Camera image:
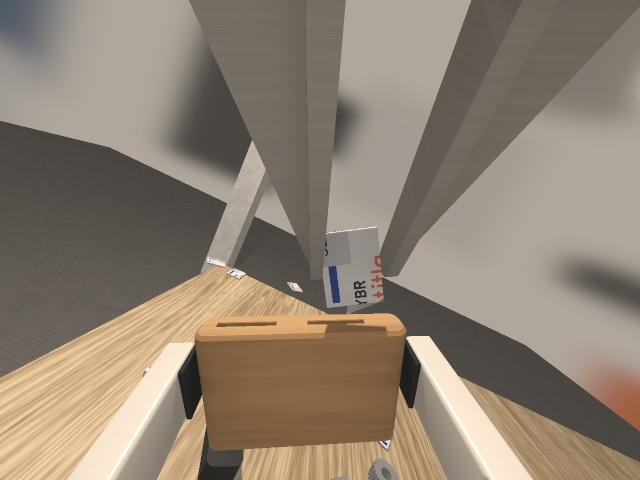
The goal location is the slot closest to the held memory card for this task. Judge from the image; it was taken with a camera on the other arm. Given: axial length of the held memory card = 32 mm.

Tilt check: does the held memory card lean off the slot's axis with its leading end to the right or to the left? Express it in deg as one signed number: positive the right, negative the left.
9
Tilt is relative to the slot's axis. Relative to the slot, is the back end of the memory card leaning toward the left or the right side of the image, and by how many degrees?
Toward the left side, 9 degrees
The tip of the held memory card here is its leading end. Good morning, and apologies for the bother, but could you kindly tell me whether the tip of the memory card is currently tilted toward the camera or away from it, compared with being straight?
Toward
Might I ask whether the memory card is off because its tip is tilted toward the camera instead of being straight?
Yes
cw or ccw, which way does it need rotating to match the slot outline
ccw
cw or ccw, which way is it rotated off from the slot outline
cw
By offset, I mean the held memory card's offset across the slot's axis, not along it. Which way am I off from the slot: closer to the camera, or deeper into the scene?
Deeper into the scene.
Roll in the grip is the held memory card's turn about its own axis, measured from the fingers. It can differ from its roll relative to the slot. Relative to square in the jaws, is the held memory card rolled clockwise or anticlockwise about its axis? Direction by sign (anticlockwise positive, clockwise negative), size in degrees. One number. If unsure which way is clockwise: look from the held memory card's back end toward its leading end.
-5
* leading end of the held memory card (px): (355, 304)
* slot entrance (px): (335, 321)
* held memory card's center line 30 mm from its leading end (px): (347, 235)
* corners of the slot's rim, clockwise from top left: (307, 320), (363, 319), (364, 322), (307, 324)
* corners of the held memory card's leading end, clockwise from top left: (327, 306), (382, 299), (383, 301), (327, 308)
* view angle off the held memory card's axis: 63 degrees
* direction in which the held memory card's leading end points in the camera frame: [0.13, 0.97, 0.20]
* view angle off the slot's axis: 56 degrees
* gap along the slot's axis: 0.8 cm
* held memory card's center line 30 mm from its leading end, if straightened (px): (359, 235)
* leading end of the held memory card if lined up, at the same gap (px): (336, 305)
